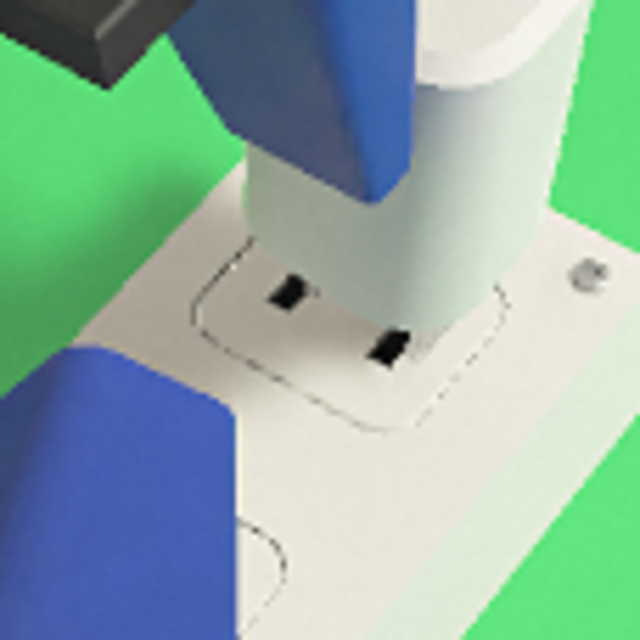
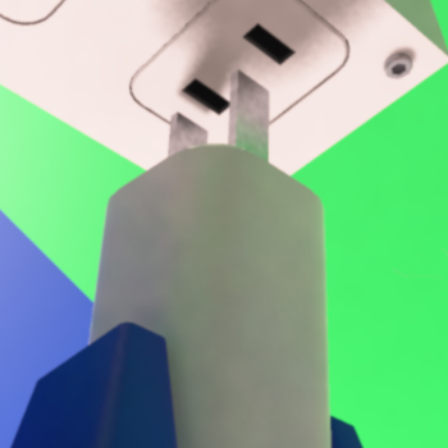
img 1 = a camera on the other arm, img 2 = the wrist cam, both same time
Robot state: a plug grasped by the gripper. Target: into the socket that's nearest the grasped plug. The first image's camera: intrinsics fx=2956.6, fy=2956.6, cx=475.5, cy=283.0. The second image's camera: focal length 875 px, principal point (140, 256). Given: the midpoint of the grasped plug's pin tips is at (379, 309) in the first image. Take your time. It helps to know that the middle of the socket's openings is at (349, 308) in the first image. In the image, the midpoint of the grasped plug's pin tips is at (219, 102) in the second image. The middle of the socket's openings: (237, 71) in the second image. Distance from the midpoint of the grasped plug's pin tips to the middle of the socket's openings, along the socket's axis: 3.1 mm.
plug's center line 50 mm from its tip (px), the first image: (422, 12)
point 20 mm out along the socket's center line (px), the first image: (335, 188)
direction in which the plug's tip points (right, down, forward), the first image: [-0.10, 0.53, 0.84]
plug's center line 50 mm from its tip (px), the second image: (202, 425)
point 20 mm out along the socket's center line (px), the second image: (249, 170)
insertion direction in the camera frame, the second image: [-0.01, -0.78, 0.62]
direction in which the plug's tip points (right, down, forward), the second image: [0.09, -0.85, 0.52]
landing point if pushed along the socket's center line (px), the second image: (217, 87)
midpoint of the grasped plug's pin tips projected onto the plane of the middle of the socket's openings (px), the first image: (380, 327)
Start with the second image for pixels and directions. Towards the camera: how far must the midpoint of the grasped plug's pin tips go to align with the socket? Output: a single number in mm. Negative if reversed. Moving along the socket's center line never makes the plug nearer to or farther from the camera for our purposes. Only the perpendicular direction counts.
+2.6
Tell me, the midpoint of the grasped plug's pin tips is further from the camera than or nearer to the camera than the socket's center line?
further
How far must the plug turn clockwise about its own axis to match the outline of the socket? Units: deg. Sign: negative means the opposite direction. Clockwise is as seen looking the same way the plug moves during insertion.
0
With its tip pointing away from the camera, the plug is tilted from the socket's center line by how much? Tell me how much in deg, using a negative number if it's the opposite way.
-6
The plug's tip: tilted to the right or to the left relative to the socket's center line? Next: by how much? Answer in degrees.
right, 6 deg
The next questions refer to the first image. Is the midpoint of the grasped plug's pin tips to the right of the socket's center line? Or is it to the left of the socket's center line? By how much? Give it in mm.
right, 3.0 mm
